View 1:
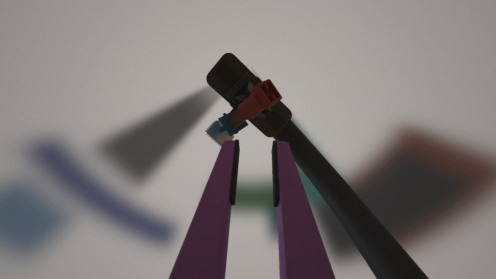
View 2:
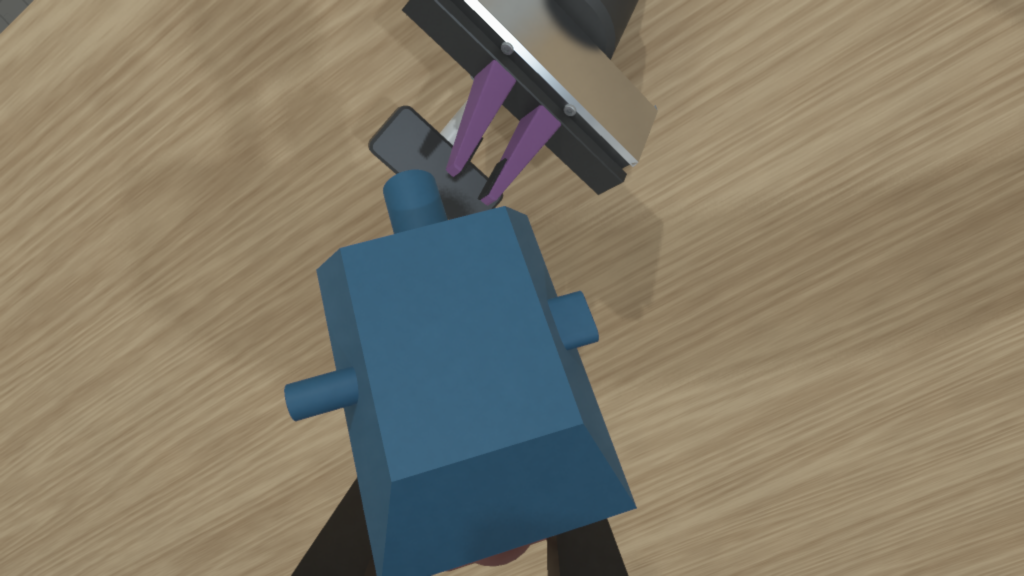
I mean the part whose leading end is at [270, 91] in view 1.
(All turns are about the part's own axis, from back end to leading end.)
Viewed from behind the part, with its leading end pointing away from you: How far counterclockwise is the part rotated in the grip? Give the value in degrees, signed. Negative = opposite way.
19

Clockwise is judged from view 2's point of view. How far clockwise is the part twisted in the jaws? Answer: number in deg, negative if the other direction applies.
-19
